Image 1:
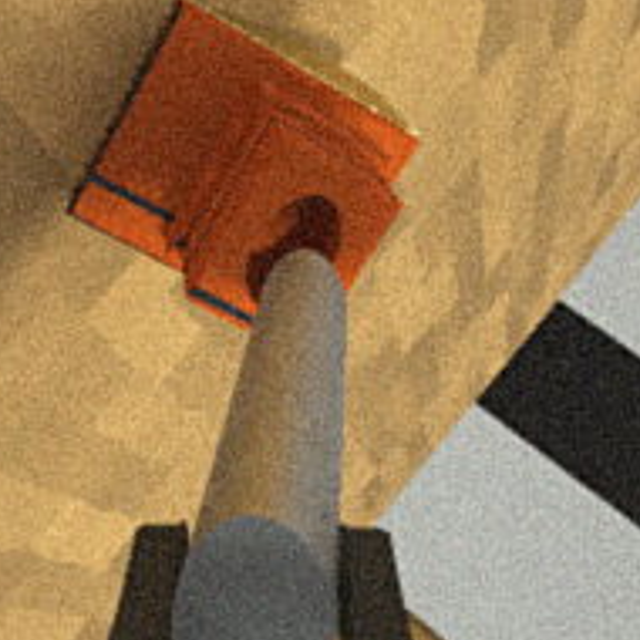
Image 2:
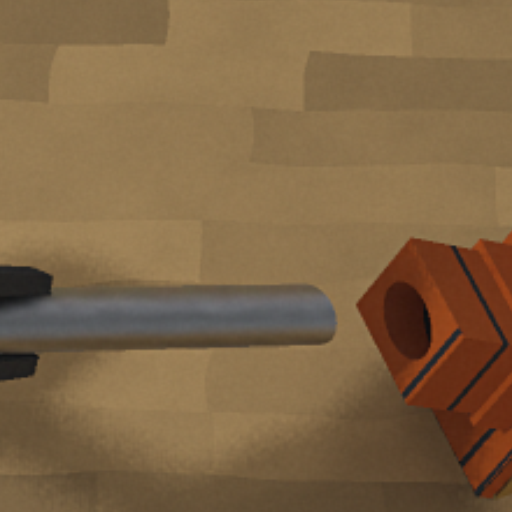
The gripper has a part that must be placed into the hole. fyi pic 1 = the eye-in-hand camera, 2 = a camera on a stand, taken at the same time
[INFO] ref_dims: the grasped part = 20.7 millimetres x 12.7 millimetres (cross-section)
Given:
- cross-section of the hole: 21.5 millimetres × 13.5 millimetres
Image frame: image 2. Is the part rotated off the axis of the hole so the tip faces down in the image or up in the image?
Up
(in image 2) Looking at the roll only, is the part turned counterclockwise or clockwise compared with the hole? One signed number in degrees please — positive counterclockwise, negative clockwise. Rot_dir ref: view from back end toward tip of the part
+30
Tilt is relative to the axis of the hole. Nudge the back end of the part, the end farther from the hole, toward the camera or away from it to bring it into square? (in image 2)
Toward the camera
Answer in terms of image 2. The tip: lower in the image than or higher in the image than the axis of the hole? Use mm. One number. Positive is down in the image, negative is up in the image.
+2.1
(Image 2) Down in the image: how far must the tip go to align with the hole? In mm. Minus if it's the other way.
-2.1
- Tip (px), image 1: (302, 320)
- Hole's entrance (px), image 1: (293, 253)
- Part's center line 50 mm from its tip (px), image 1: (279, 467)
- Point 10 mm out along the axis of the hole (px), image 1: (301, 275)
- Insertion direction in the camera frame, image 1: [-0.10, -0.43, 0.90]
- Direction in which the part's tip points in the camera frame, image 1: [0.07, -0.34, 0.94]
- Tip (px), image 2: (312, 314)
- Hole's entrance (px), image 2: (407, 320)
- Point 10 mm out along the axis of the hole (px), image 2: (374, 315)
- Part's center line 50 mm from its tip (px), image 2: (109, 318)
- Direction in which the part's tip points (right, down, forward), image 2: [0.78, -0.05, 0.62]
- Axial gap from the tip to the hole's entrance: 27.8 mm
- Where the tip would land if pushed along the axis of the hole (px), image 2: (405, 329)
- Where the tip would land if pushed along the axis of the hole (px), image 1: (281, 254)
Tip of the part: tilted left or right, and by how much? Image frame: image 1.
Right by 8°
